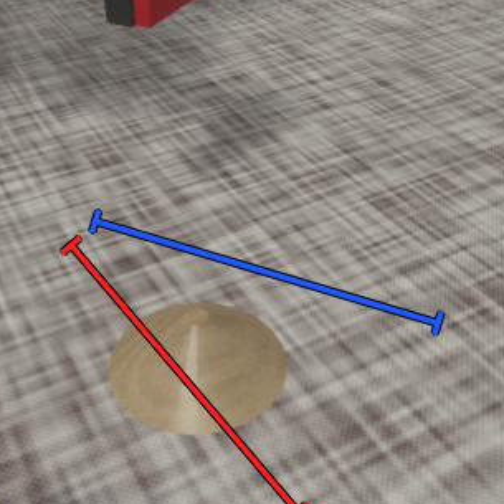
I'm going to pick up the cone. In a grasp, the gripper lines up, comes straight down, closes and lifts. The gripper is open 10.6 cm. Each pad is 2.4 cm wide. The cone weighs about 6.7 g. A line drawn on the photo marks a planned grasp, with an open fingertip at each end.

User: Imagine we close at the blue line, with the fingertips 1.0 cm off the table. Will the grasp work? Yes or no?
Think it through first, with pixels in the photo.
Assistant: Open fingertips: (95, 221) and (437, 323)
Way in: clear.
Between the pads: nothing. They close 0.6 cm short of it.
Answer: No
